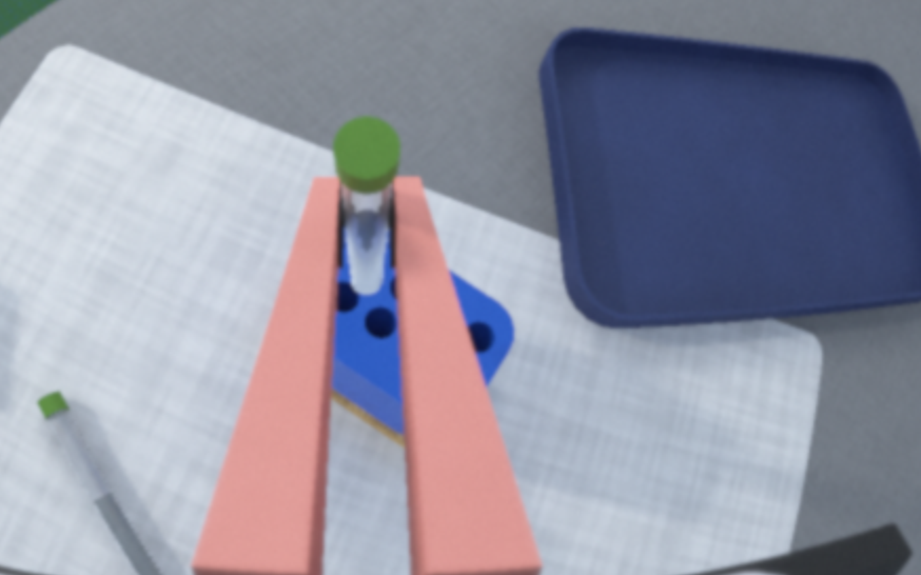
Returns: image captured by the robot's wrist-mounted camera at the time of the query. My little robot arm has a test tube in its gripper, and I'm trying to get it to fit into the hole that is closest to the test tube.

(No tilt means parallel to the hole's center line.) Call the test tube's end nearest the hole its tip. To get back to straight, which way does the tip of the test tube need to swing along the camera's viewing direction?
Toward the camera

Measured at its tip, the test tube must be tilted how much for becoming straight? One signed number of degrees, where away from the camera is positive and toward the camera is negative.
-6.5°

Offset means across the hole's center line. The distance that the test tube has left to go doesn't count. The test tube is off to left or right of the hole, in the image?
Right

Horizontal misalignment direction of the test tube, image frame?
right

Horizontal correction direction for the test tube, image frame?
left

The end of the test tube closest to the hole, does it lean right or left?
It leans right.

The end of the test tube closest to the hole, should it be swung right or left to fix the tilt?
It should be swung left.

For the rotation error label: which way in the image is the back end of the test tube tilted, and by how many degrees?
Left, 4.7°
